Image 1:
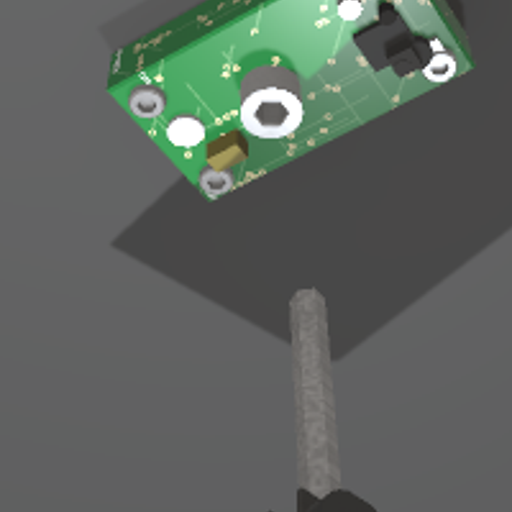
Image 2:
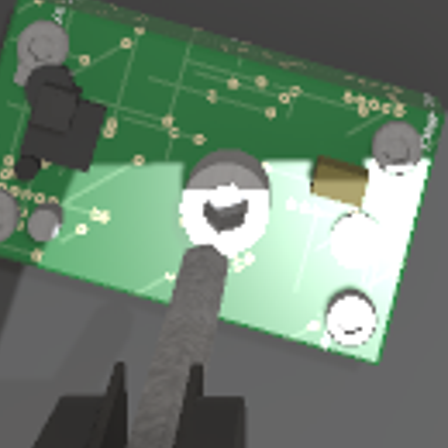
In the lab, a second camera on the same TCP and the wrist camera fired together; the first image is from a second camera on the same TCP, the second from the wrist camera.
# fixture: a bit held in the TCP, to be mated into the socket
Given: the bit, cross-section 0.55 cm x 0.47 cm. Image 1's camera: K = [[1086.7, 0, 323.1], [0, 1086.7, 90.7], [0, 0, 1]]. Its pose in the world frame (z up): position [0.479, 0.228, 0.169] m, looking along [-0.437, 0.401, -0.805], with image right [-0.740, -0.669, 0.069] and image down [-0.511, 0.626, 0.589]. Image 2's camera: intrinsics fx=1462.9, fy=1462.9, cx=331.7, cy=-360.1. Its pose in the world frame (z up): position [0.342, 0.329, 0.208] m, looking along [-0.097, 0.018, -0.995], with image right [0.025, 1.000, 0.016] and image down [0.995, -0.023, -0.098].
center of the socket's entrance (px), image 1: [271, 113]
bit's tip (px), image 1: [307, 298]
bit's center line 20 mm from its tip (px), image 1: [314, 401]
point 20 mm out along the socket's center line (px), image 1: [275, 185]
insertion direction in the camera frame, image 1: [-0.07, -0.59, 0.81]
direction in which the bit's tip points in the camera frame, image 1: [-0.06, -0.56, 0.82]
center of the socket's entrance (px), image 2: [225, 208]
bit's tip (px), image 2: [205, 267]
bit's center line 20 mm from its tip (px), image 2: [185, 347]
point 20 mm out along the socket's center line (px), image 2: [215, 257]
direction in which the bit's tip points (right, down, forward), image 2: [0.00, 0.07, 1.00]
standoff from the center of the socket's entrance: 42.0 mm
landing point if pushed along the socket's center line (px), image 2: [227, 161]
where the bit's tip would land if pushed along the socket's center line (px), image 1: [294, 131]
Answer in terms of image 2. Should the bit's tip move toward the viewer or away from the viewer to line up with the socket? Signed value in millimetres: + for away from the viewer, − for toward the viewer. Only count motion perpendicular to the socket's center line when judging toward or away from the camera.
5.9
